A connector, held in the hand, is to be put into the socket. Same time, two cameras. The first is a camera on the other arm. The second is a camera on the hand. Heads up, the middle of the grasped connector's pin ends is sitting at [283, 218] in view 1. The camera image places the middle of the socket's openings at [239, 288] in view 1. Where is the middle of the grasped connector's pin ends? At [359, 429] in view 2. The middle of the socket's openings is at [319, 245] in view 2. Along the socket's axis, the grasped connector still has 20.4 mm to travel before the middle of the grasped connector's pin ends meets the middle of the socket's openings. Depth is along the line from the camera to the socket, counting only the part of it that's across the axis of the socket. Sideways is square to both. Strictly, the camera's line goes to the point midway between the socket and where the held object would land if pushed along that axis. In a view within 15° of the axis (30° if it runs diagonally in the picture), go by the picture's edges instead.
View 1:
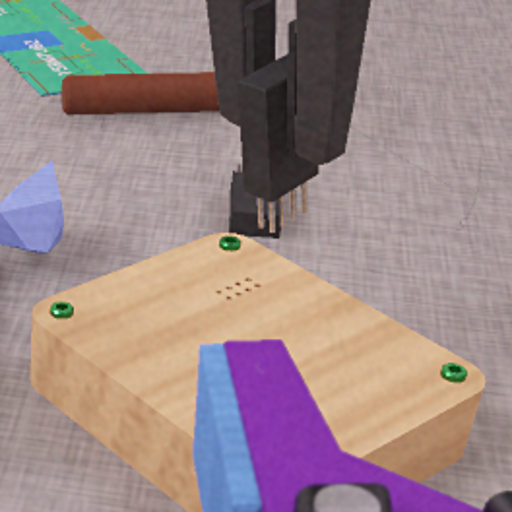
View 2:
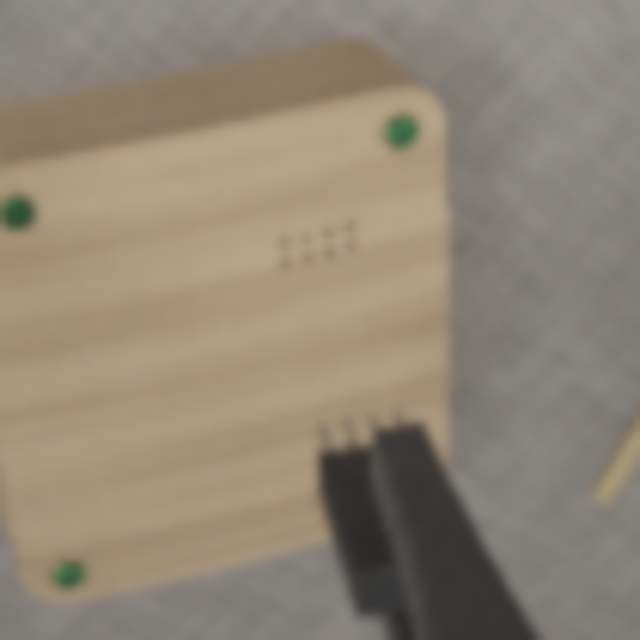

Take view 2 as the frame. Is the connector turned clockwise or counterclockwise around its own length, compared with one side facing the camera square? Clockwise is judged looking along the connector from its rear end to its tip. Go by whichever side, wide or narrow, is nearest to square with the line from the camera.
clockwise
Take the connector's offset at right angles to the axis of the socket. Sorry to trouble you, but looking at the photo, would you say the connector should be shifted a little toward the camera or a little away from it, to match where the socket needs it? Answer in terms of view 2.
toward
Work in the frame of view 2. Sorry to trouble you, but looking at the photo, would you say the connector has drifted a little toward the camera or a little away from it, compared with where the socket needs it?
away
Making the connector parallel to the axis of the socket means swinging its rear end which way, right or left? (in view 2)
right
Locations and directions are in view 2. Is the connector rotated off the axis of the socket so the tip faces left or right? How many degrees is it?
8° right
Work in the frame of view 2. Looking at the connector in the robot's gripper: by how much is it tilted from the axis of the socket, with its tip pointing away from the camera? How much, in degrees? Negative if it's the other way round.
+9
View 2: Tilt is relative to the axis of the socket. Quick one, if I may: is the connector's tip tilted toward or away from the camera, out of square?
Away
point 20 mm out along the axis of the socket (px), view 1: [253, 191]
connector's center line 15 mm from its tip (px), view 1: [279, 139]
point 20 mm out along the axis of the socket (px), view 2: [392, 338]
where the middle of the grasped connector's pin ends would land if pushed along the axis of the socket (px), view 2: [290, 328]
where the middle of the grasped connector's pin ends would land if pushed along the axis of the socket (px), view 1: [265, 320]
